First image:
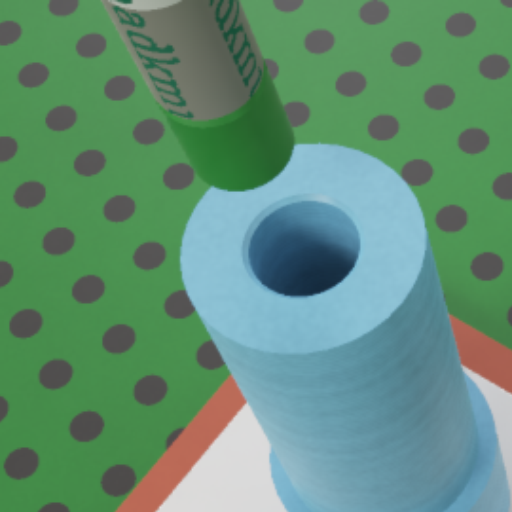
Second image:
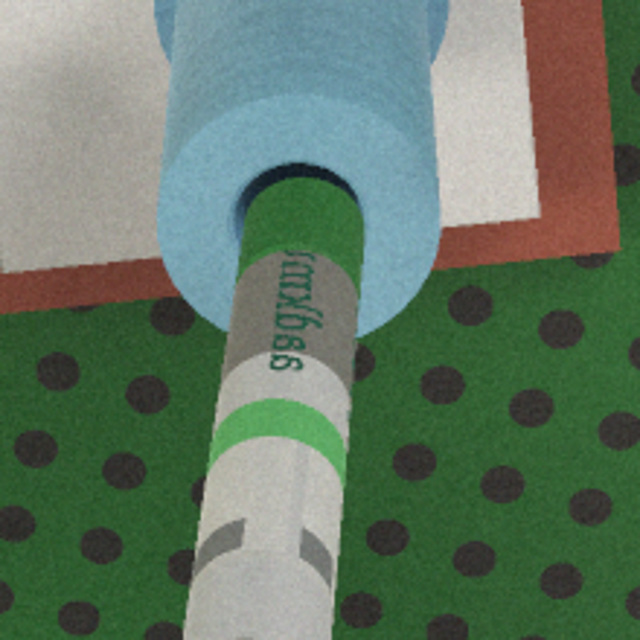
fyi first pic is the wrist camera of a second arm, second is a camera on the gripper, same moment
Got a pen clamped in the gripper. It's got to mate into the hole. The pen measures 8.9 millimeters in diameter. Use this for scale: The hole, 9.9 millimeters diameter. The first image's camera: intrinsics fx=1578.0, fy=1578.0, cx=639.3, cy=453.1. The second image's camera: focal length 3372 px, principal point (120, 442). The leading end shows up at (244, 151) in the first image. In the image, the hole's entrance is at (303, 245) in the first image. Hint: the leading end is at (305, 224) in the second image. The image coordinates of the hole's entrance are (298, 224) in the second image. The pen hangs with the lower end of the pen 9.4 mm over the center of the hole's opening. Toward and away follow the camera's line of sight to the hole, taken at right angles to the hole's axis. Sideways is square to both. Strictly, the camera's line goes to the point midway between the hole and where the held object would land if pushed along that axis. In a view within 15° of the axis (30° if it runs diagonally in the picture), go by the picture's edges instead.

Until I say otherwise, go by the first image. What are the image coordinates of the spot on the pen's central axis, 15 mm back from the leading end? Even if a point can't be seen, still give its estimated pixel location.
(193, 45)

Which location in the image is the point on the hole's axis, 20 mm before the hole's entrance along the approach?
(248, 107)

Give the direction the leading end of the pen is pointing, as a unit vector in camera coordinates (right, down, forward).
[0.02, 0.35, 0.94]

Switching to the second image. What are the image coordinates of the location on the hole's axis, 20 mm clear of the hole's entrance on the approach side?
(296, 350)

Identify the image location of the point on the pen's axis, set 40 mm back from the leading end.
(269, 531)

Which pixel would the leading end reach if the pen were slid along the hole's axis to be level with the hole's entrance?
(305, 168)

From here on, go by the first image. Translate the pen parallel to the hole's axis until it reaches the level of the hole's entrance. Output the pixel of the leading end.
(270, 213)

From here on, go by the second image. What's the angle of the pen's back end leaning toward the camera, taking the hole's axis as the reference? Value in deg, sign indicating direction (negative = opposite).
-2

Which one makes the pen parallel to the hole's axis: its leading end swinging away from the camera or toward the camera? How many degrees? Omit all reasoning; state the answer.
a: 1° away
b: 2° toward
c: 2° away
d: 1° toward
c

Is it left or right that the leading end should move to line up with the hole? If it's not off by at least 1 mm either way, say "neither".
neither

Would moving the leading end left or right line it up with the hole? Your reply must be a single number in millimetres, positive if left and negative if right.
0.5

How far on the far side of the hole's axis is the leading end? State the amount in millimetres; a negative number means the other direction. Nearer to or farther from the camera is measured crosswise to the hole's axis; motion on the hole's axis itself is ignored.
-4.7

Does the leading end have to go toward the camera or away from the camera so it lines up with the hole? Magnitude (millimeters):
Away, 4.7 mm

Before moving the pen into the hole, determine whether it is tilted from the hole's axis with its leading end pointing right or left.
Right

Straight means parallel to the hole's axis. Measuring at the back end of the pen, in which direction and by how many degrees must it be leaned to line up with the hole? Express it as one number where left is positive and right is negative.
-3°

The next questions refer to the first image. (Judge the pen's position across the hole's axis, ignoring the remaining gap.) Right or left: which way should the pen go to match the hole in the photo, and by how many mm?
Right, 1.6 mm

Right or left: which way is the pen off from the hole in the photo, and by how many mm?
Left, 1.6 mm

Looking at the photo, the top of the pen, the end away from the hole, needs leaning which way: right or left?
right

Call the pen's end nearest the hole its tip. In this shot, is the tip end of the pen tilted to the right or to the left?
It's tilted to the right.
